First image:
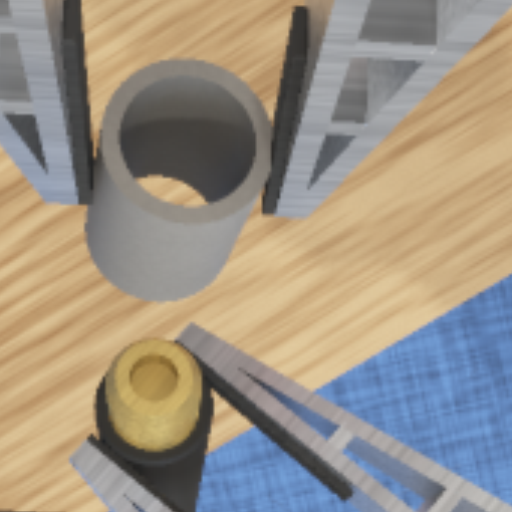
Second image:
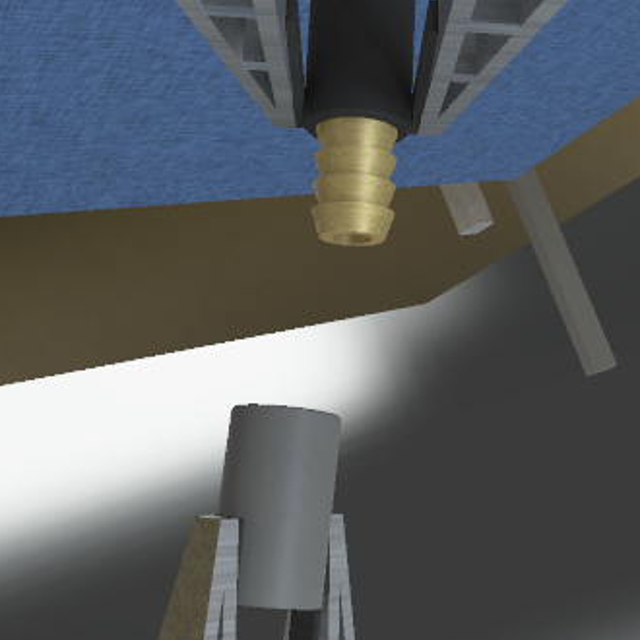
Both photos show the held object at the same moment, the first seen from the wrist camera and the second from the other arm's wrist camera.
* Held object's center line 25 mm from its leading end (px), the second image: (266, 584)
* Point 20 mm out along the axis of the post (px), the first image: (153, 337)
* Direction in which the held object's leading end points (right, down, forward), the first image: [-0.18, 0.20, 0.96]
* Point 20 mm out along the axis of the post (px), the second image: (345, 370)
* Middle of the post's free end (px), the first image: (153, 377)
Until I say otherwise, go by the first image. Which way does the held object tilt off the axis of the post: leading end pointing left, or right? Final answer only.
Left
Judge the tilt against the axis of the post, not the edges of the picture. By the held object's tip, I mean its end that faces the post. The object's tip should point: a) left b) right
b
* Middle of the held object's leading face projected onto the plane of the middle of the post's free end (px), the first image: (158, 297)
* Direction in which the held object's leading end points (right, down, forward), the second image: [0.09, -0.96, 0.28]
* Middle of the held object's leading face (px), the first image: (158, 231)
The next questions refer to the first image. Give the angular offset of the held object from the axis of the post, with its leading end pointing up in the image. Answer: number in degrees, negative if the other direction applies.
0
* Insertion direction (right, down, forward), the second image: [0.03, -0.98, 0.20]
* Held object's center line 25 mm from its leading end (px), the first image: (185, 150)
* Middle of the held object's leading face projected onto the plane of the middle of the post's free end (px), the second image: (296, 245)
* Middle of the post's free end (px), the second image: (351, 238)
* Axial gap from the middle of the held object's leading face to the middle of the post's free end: 26 mm
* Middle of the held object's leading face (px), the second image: (287, 412)
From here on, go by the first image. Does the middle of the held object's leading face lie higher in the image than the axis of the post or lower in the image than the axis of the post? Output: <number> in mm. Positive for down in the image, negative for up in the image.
-11
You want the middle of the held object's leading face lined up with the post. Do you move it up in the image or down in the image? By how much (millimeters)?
Down, 11 mm
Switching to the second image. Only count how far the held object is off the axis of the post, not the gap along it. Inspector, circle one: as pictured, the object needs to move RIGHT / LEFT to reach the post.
Right
